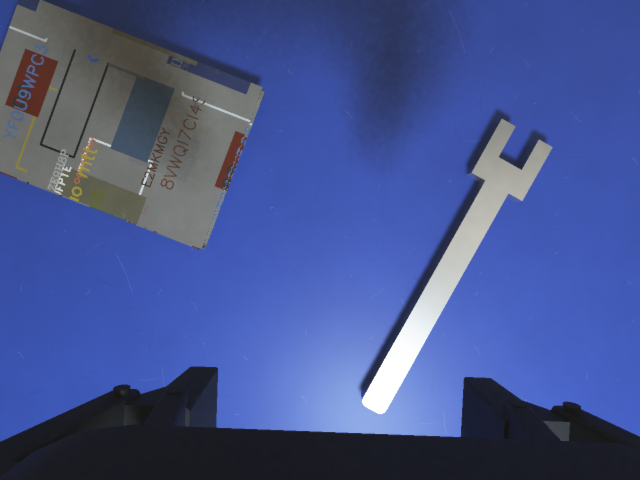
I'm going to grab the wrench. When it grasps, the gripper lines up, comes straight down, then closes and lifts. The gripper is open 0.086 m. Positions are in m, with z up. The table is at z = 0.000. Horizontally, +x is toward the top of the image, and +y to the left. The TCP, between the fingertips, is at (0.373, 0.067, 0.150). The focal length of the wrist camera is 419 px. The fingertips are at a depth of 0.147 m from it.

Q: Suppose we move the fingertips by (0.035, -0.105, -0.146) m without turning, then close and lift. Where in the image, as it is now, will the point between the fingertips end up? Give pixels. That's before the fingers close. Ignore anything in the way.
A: (480, 264)

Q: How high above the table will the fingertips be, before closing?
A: 0.004 m

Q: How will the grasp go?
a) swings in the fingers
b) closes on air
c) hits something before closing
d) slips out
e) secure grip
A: e
